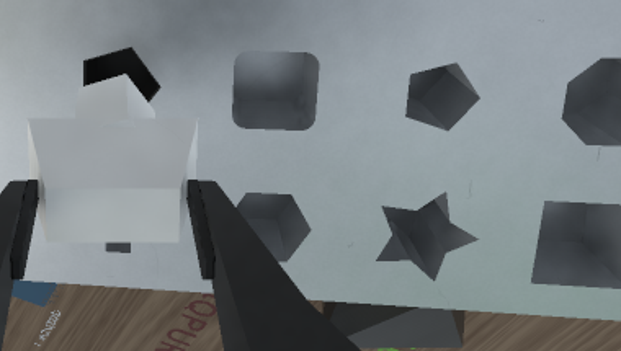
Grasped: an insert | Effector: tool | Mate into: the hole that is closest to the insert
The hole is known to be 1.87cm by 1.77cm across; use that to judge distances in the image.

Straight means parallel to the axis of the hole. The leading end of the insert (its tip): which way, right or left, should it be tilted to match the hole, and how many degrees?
Right, 7°
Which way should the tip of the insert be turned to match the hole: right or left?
Right
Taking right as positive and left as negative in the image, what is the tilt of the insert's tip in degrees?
-7°
